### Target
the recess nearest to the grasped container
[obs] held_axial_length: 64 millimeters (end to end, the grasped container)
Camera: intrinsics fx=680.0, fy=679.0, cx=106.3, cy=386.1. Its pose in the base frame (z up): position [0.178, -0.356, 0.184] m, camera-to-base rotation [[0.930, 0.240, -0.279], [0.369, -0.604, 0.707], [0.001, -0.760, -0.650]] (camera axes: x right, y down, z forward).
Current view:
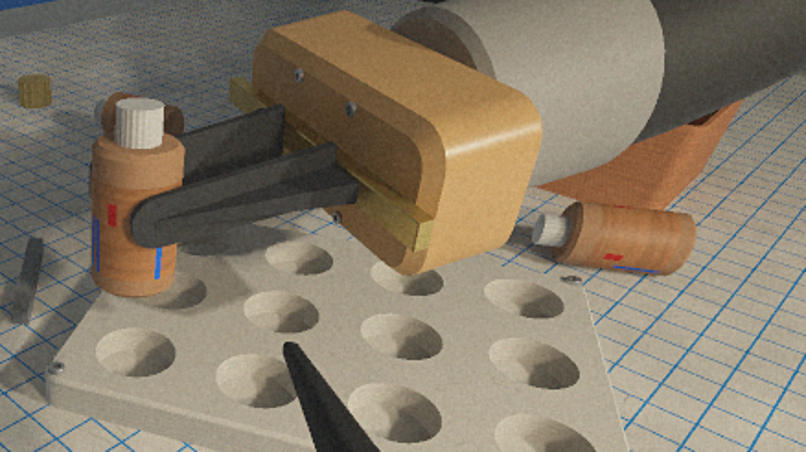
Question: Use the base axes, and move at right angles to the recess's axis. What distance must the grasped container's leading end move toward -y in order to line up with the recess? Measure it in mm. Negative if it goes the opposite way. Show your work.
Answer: Move to the right ≈ 2.2 mm, along [0.95, 0.32, 0.00]
Move further from the camera ≈ -4.7 mm, along [-0.32, 0.95, 0.00]
y: 2.2 × 0.32 + -4.7 × 0.95 = -3.8 mm
Answer: 3.8
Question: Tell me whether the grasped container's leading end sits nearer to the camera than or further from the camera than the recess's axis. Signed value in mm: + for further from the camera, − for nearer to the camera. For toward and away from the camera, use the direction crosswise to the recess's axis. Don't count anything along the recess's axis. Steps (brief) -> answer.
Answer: Lower end at (132,280), recess at (135,351)
Gap along the axis ≈ 30.8 mm
Pushed straight in, it lands at (130,344)
Its miss has a component of 6.9 px further from the camera
Scale that way ≈ 1.48 px/mm
Offset = 6.9 / 1.48 = 4.7 mm
Answer: 4.7
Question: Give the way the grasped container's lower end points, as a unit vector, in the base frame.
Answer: [0.01, -0.06, -1.00]
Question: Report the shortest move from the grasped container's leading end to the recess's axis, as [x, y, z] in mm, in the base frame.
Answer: [3.6, -3.7, 0.0]
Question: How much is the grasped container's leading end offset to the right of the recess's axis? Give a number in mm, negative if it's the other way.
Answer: -2.2
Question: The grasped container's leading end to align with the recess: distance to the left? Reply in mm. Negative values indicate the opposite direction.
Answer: -2.2
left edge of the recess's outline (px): (95,350)
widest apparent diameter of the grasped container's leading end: 71 px
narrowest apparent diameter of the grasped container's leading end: 34 px
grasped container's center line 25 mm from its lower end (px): (135,218)
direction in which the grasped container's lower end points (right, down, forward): [-0.01, 0.80, 0.60]
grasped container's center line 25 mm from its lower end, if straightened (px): (134,220)
